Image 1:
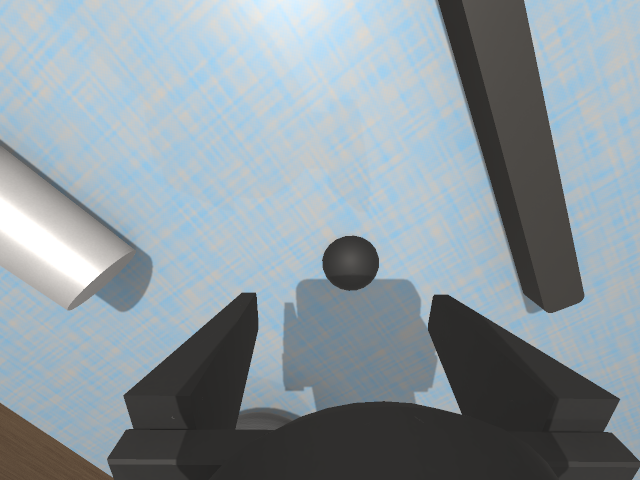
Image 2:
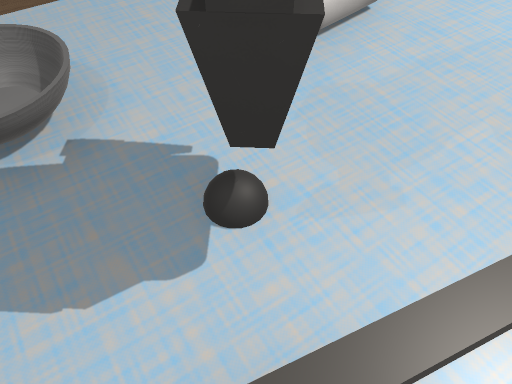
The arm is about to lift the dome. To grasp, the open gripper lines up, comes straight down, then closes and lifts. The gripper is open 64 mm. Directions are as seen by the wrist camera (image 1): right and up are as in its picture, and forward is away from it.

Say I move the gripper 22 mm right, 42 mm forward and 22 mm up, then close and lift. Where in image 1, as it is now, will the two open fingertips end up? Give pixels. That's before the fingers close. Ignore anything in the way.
(317, 247) and (441, 249)

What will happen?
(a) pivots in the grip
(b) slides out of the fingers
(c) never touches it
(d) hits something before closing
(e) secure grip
c
